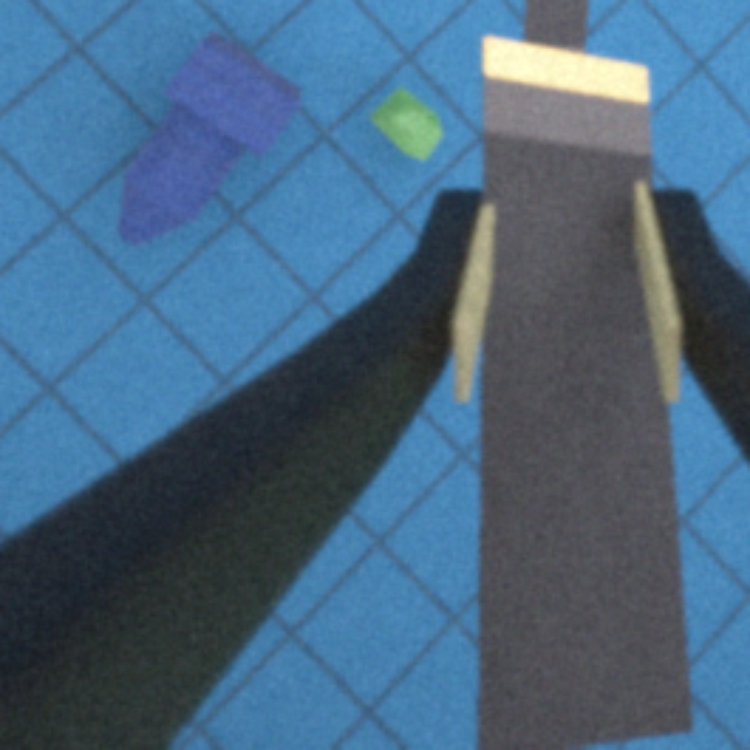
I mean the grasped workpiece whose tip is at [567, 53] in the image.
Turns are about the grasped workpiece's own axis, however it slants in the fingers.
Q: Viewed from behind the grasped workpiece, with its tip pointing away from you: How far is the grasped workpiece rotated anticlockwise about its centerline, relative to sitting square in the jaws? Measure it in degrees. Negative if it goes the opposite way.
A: -30
